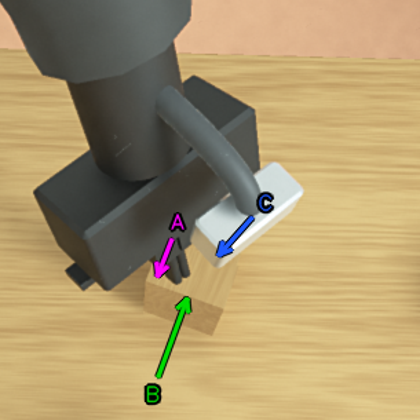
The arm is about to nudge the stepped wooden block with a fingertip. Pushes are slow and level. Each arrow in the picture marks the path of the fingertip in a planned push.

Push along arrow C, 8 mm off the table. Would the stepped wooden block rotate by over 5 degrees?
No
